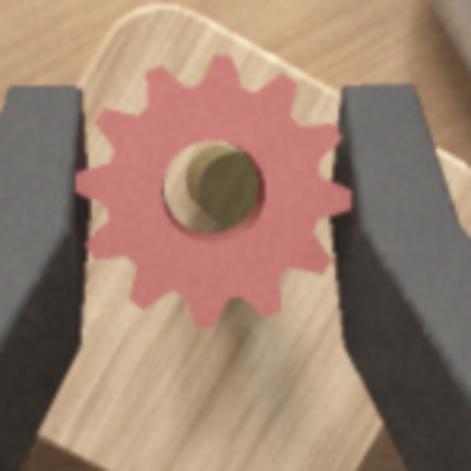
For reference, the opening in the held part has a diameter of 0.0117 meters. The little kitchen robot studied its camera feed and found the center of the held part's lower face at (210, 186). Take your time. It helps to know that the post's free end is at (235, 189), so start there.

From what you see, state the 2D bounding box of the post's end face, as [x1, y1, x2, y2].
[198, 152, 273, 227]
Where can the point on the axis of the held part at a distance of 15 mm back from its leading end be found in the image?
(213, 191)
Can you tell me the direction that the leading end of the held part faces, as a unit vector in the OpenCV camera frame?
[0.03, 0.15, 0.99]
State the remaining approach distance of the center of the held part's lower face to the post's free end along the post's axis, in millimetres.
Can't tell exactly when looking along the axis: probably 14 to 32 mm. A look from the side would settle it.
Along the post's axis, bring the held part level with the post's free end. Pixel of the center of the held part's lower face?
(198, 177)
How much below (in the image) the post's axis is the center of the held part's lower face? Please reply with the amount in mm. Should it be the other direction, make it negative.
-2
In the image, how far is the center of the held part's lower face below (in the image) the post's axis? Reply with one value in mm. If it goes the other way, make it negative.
-2
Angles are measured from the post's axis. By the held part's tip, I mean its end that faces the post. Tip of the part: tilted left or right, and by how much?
Right by 5°
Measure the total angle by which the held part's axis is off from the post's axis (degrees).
5°
